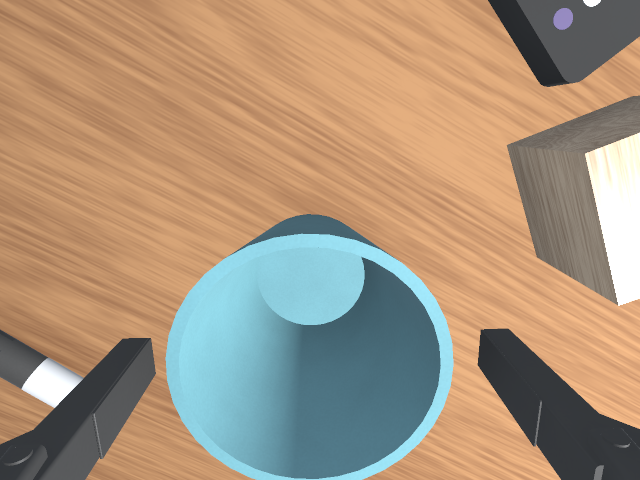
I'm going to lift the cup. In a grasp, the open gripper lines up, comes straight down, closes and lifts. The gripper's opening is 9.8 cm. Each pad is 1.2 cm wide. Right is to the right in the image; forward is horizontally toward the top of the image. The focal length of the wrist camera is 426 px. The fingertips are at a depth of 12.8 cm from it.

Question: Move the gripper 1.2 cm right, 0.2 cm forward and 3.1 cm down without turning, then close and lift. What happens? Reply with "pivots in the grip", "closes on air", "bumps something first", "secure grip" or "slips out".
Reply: bumps something first

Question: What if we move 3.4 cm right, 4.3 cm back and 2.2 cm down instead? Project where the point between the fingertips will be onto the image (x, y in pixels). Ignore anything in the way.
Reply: [407, 422]

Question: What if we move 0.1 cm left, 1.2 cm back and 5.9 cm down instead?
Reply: [314, 306]

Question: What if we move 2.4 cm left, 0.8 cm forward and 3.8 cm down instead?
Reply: [253, 282]

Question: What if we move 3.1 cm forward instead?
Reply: [316, 254]
